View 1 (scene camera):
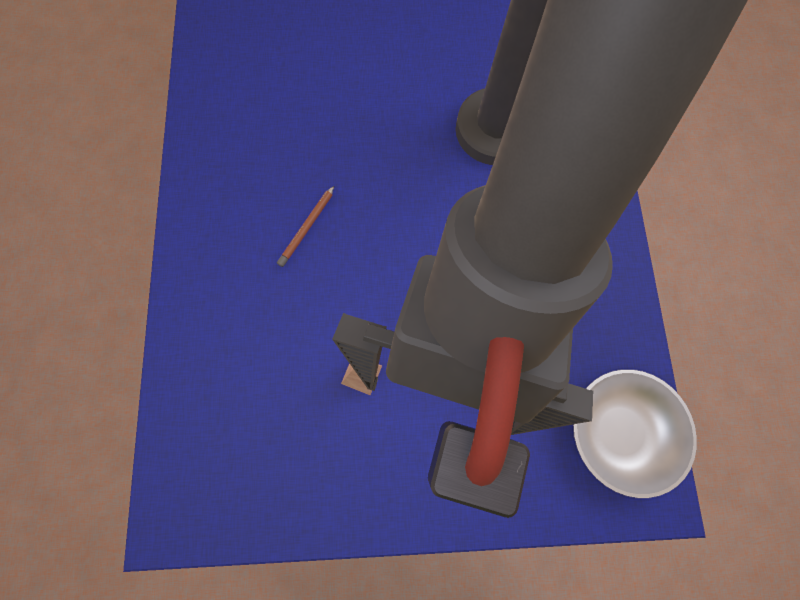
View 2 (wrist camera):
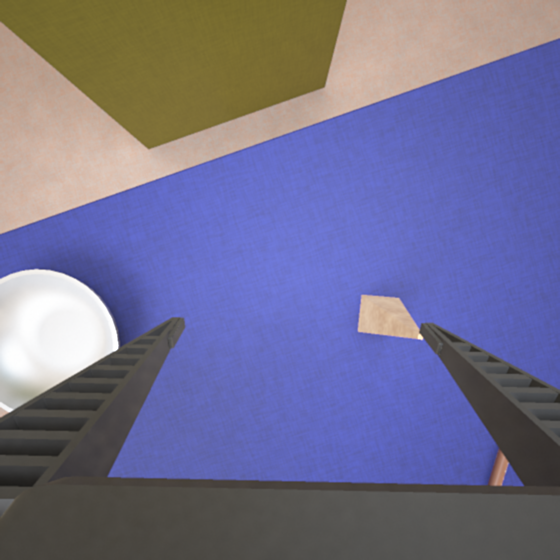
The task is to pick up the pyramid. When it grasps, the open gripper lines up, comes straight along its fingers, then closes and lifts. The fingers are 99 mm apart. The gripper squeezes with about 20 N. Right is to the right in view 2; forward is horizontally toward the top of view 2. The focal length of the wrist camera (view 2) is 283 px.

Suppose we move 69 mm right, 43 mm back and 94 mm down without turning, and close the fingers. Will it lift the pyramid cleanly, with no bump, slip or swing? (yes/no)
no
